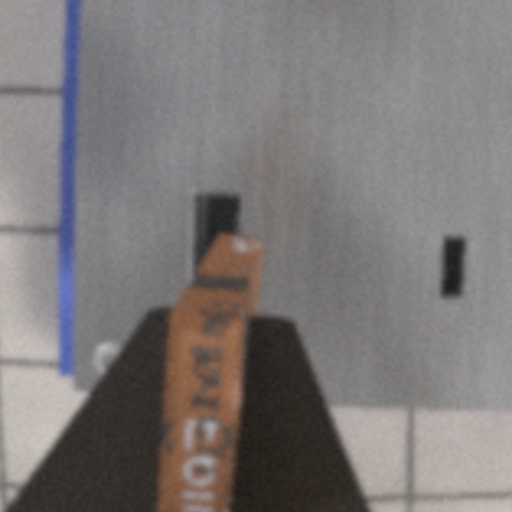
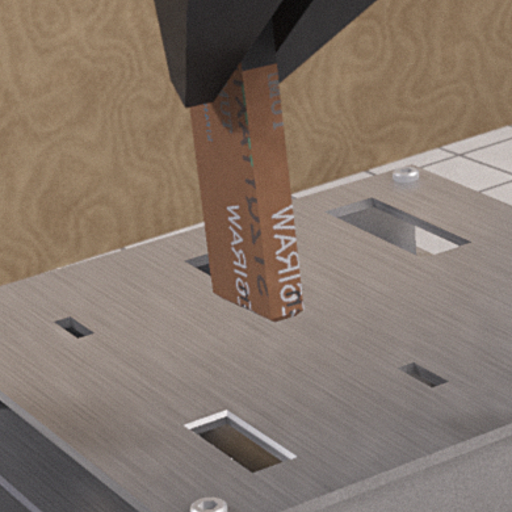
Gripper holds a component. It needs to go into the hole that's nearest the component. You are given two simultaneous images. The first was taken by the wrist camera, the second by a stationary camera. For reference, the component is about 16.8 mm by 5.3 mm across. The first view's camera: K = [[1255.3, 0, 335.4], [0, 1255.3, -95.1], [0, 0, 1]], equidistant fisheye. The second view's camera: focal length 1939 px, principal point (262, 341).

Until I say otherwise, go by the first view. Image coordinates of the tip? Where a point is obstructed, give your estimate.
(237, 302)

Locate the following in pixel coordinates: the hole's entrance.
(215, 258)

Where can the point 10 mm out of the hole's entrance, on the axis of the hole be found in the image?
(208, 275)

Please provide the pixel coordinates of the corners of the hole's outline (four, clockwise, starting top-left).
(194, 193), (240, 196), (236, 321), (190, 319)

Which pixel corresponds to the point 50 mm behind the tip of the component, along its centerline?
(205, 398)

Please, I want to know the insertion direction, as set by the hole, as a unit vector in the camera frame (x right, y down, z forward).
[0.00, 0.06, 1.00]

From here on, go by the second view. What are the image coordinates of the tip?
(258, 307)

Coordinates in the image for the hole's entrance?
(239, 440)

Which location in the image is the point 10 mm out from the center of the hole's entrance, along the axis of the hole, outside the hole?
(233, 378)

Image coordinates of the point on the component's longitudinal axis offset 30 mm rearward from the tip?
(233, 98)

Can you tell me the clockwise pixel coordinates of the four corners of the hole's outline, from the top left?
(188, 425), (226, 412), (291, 456), (253, 470)

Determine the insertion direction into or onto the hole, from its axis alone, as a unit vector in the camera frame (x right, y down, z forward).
[0.08, 0.91, 0.42]

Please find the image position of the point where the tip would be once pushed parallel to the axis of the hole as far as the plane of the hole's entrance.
(268, 432)

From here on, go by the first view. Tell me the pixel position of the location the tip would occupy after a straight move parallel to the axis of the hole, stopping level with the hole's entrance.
(248, 265)

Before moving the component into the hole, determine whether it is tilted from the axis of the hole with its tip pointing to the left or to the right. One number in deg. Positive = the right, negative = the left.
-1

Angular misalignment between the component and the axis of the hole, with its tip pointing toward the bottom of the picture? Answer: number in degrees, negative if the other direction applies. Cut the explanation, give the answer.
5

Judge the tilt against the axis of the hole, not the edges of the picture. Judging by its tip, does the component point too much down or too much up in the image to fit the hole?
down

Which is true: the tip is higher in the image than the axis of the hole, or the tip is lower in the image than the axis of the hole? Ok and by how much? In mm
lower, 1.0 mm

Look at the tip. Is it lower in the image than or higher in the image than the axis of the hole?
lower

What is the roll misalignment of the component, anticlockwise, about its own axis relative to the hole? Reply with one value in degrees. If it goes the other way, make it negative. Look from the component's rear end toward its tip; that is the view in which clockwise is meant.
-2

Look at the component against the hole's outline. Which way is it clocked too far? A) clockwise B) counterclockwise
A
